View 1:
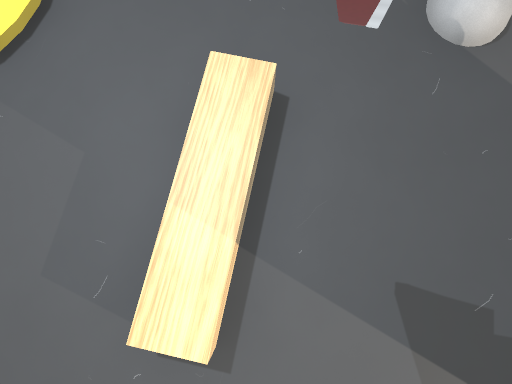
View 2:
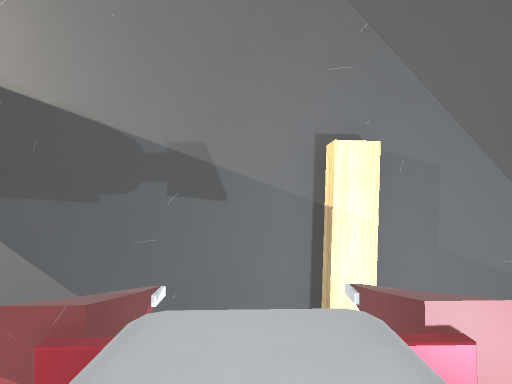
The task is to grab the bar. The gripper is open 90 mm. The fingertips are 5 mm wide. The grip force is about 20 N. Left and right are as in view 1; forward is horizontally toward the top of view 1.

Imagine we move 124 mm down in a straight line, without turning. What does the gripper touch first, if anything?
Nothing
